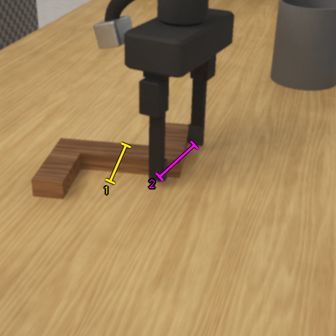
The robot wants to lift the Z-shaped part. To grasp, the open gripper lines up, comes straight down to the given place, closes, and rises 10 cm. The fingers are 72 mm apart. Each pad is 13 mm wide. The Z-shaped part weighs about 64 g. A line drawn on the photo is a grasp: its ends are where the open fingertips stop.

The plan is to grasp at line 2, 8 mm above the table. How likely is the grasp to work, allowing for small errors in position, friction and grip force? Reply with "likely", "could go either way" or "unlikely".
unlikely
